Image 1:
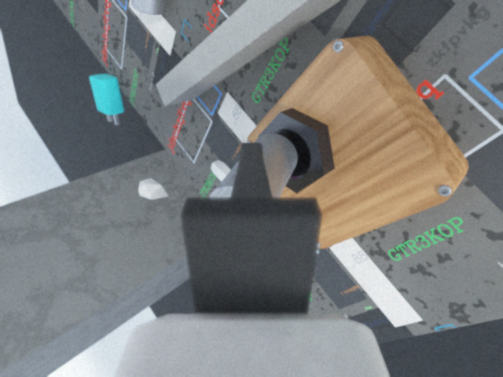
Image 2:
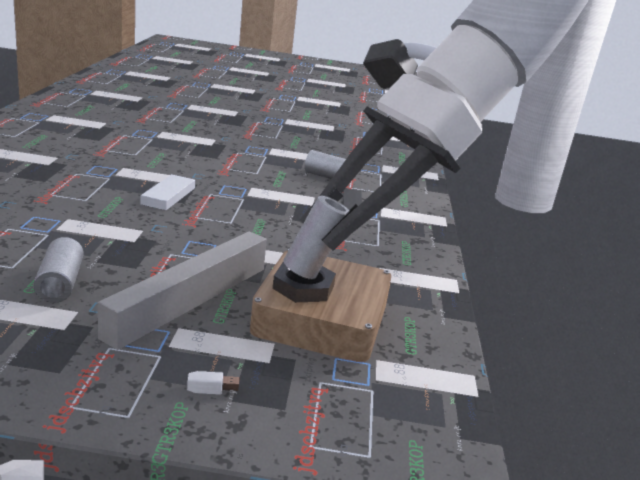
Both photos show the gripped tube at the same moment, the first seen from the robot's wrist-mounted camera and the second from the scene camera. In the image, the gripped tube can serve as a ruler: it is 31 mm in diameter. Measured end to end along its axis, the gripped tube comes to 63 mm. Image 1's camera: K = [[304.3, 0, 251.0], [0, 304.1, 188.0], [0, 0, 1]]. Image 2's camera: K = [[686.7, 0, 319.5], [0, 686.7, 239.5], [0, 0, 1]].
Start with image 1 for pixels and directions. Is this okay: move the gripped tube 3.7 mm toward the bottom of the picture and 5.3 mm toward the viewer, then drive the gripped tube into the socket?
No. Tilt the gripped tube's tail end 16° toward the top of the picture and 15° away from the viewer, pivoting on its leading end. Then make that move, and guide it straight in.
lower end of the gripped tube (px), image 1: (274, 155)
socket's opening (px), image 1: (288, 154)
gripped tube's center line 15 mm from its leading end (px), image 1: (266, 166)
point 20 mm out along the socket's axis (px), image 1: (268, 164)
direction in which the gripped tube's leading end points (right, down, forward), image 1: [0.36, -0.54, 0.76]
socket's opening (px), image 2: (305, 274)
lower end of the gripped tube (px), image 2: (299, 268)
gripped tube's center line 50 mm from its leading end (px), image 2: (327, 218)
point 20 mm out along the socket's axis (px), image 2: (308, 253)
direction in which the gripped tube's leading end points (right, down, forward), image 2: [-0.47, 0.83, 0.28]
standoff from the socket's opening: 7.0 mm
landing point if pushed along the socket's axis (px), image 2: (298, 275)
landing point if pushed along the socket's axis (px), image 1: (280, 152)
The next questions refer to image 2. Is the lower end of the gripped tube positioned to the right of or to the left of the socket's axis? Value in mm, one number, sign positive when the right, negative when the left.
-5.4
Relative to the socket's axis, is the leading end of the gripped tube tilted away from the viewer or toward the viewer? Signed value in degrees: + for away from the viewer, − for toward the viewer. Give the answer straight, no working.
-7
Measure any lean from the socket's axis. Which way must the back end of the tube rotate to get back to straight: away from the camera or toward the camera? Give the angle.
Toward the camera, 7°
